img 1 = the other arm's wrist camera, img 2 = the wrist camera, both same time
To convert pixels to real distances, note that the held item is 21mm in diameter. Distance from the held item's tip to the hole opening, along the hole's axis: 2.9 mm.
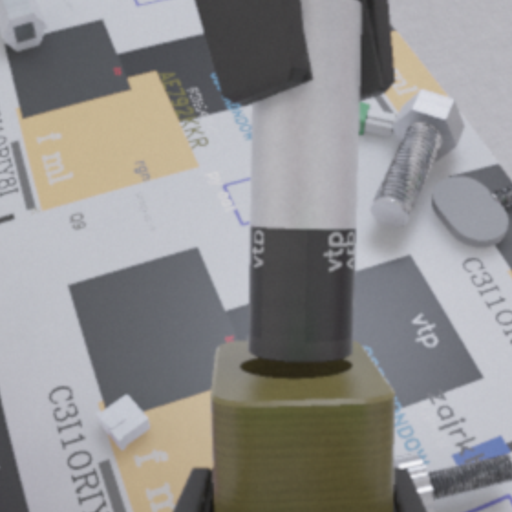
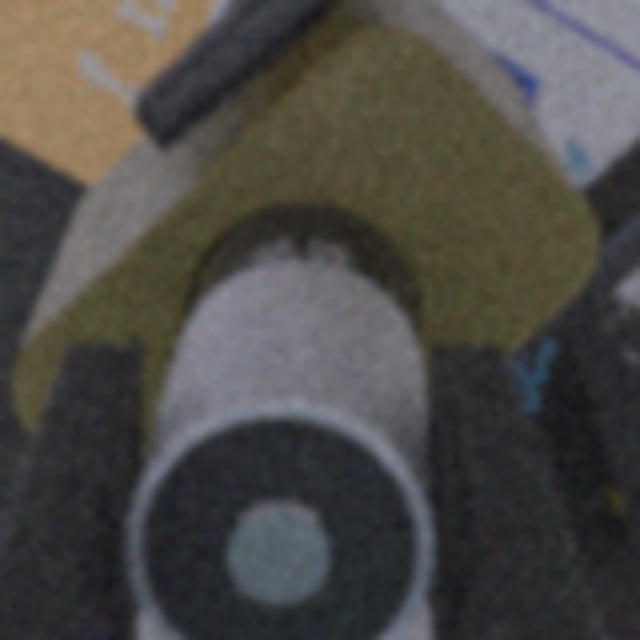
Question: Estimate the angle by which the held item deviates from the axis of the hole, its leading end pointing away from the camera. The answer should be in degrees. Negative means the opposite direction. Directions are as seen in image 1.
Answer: -1
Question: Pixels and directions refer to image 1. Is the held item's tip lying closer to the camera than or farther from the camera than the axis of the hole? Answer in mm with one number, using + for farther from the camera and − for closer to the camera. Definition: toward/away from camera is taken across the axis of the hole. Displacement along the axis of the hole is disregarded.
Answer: -1.1
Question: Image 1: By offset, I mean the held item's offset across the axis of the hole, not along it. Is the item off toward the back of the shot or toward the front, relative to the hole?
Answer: Toward the front
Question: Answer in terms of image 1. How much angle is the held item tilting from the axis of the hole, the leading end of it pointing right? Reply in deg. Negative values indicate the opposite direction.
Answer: -2
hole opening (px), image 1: (296, 365)
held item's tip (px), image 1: (300, 352)
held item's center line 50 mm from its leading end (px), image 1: (305, 101)
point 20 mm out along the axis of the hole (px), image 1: (295, 267)
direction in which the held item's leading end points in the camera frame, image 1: [-0.02, 0.99, 0.15]
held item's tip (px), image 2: (306, 311)
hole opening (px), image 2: (303, 317)
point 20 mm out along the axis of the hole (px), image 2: (304, 373)
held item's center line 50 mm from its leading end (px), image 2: (289, 464)
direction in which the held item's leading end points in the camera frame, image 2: [0.01, -0.09, 1.00]
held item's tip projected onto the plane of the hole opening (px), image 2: (306, 303)
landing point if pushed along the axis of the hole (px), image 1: (300, 366)
